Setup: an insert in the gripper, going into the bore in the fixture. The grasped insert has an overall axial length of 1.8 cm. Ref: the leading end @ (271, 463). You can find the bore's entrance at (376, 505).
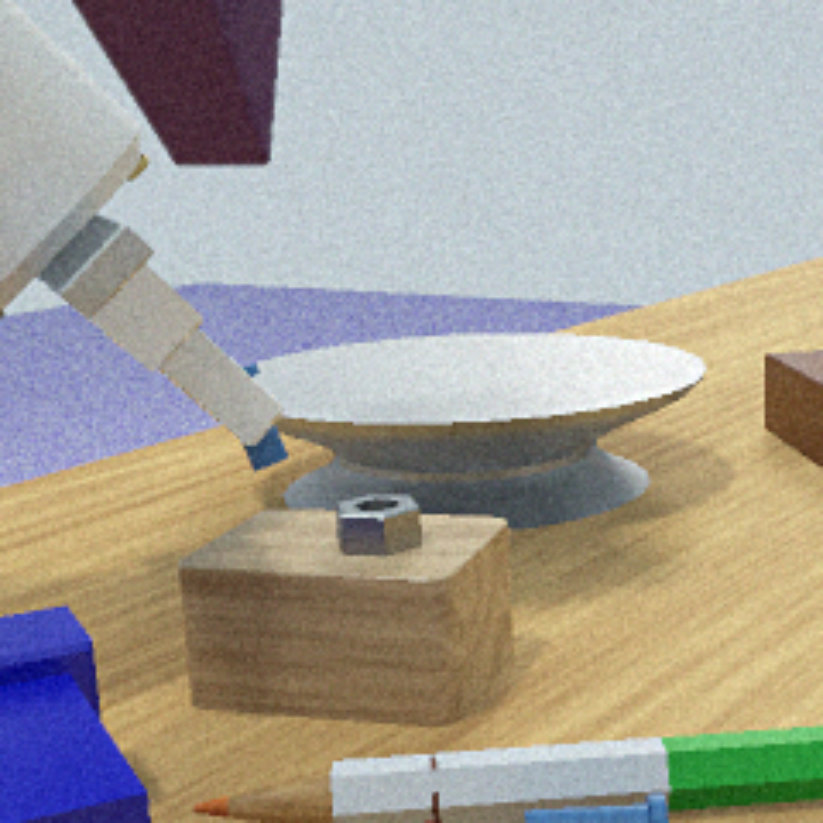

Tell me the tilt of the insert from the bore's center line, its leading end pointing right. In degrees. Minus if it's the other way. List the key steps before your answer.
Leading end at (271, 463)
10 mm back along its center line: (249, 413)
If it were straight, that would be at (267, 410)
The difference has a component of 17.8 px left
At about 5.59 px/mm, that's 17.8 / 5.59 = 3.2 mm
Its back end leans asin(3.2 / 10) = 19° that way, so its leading end points right
Answer: 19

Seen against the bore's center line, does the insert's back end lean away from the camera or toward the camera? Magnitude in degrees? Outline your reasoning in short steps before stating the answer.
If it were straight, the insert would be seen about 77° from end-on
It's seen about 85° from end-on
Its back end leans 85 - 77 = 8° away from the camera, so its leading end points toward the camera
Answer: Away, 8 deg

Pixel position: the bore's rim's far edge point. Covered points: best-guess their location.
(375, 499)

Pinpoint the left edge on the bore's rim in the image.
(354, 506)

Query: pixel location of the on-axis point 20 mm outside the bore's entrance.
(369, 387)

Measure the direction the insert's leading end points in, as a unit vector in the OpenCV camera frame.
[0.36, 0.92, 0.16]

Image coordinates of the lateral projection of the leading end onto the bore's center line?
(376, 497)

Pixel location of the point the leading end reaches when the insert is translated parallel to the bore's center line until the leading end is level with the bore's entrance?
(271, 470)
